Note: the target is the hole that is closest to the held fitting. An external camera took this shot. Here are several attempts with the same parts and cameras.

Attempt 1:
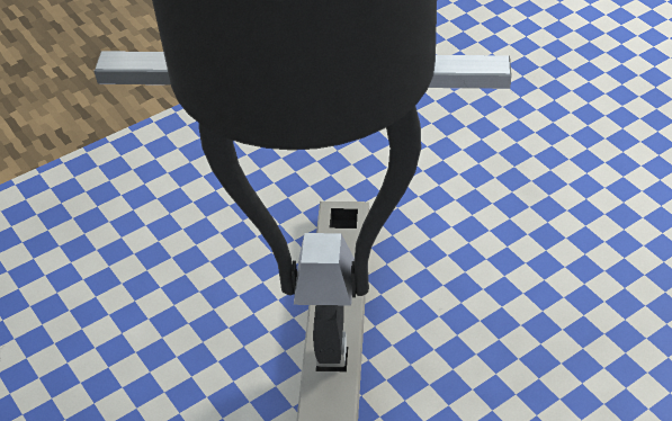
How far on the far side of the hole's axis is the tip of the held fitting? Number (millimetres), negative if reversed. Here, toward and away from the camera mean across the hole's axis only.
0
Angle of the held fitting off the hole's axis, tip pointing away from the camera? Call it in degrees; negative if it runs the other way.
0
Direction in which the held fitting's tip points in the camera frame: [0.00, 0.67, 0.75]
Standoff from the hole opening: 0 mm

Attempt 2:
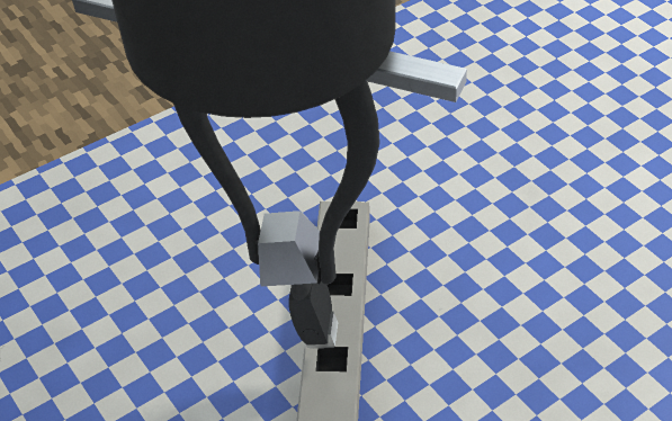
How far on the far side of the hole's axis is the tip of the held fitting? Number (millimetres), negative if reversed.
+3
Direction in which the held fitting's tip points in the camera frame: [0.17, 0.66, 0.74]
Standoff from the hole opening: 10 mm

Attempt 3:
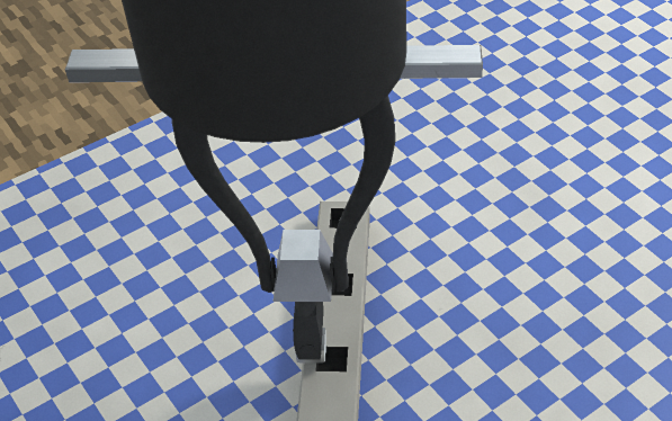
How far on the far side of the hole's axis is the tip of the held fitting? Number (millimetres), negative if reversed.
+2
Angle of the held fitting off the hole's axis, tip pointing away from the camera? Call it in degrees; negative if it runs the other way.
+1
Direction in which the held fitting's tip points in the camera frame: [-0.01, 0.66, 0.75]
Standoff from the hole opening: 2 mm

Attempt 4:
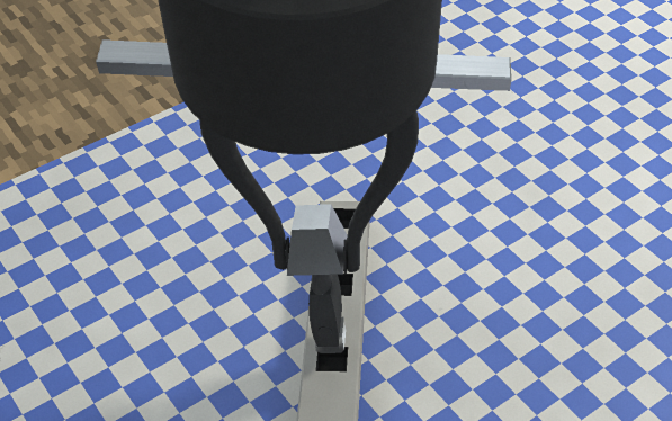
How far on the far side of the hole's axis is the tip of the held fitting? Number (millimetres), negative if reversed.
+6
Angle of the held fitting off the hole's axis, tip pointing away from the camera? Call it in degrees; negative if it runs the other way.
-9
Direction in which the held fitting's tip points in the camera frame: [0.06, 0.76, 0.64]
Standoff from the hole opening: 1 mm

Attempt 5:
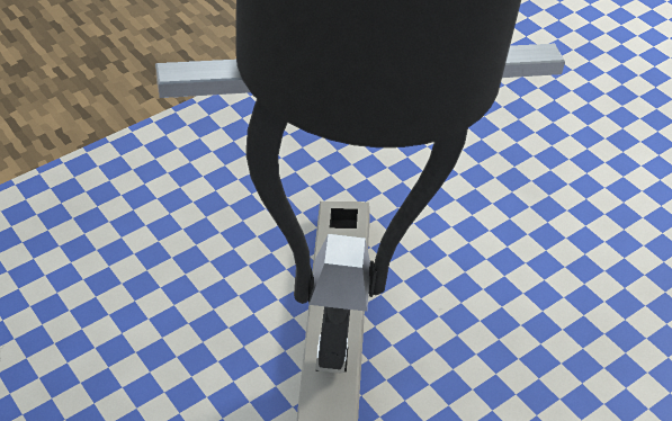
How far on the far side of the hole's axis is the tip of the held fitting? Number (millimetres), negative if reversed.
-4
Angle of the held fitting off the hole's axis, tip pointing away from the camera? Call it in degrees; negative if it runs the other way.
0
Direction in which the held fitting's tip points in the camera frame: [-0.13, 0.68, 0.72]
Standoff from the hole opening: 2 mm

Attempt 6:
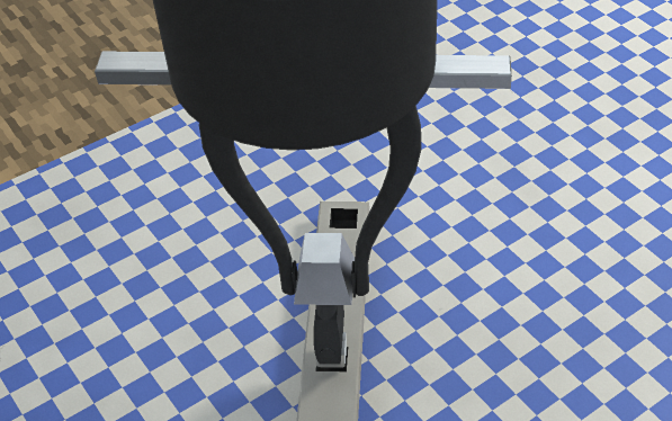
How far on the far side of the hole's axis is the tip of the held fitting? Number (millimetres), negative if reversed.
0
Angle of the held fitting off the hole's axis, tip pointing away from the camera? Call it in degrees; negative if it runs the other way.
0
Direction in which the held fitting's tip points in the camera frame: [0.00, 0.67, 0.74]
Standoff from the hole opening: 0 mm

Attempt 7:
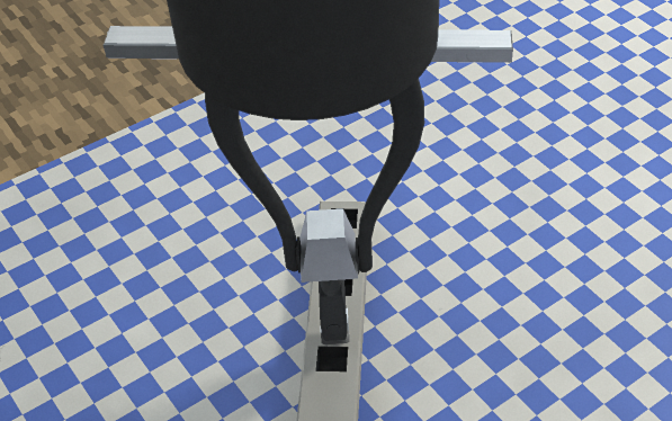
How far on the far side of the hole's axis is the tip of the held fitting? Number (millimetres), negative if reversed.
+10
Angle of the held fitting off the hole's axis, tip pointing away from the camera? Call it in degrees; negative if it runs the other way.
0
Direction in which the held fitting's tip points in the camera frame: [0.00, 0.67, 0.75]
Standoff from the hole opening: 2 mm

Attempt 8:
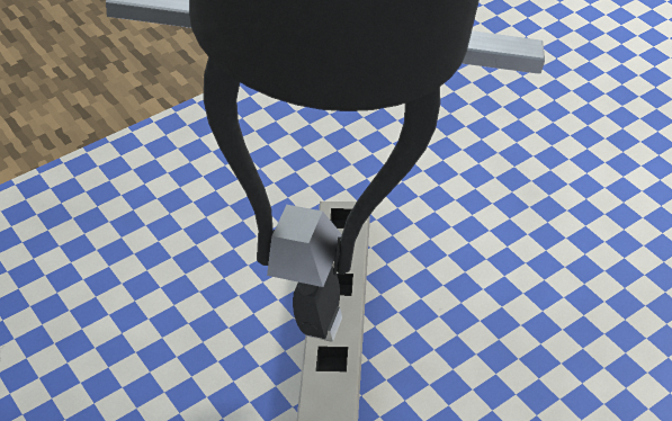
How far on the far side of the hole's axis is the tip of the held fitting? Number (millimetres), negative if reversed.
0
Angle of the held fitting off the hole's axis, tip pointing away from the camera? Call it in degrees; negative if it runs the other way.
+4
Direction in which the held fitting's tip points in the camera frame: [0.07, 0.61, 0.79]
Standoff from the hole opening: 20 mm
